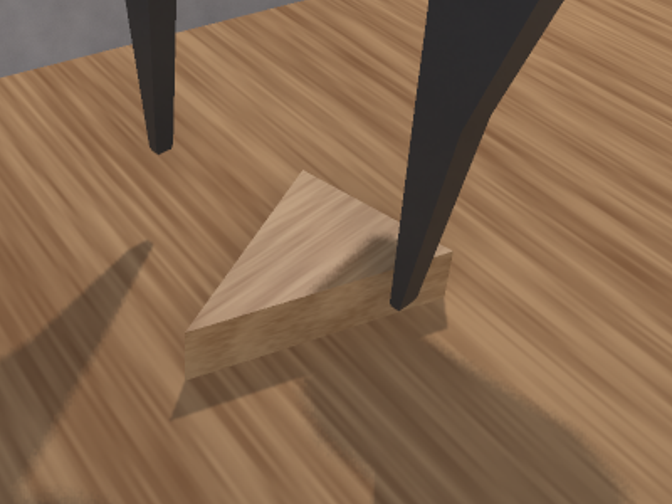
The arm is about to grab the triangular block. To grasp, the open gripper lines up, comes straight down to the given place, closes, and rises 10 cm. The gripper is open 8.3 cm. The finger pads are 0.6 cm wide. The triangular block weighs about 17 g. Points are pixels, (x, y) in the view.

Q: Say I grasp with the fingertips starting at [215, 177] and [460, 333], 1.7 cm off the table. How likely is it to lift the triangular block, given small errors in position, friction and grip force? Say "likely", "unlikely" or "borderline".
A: unlikely
